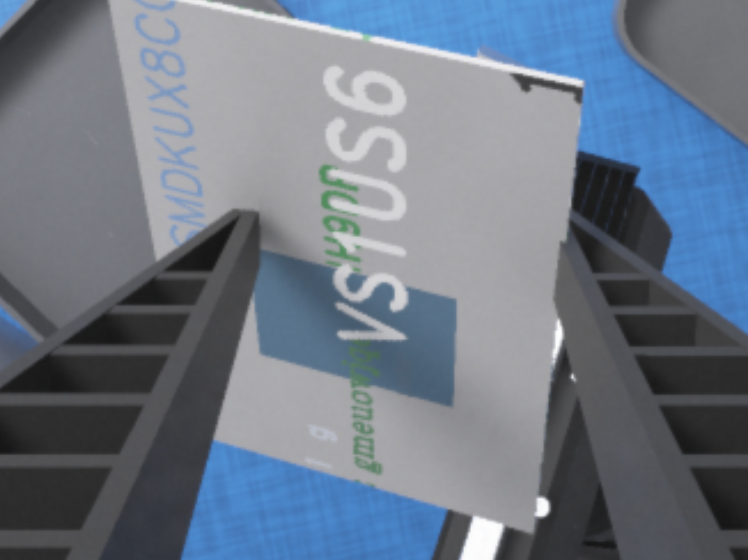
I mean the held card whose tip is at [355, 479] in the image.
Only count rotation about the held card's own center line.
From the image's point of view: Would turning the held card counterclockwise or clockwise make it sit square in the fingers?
counterclockwise
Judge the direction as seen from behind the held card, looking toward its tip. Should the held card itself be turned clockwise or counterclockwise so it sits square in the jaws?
counterclockwise
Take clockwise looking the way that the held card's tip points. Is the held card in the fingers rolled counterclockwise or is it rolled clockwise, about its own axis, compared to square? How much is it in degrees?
18° clockwise
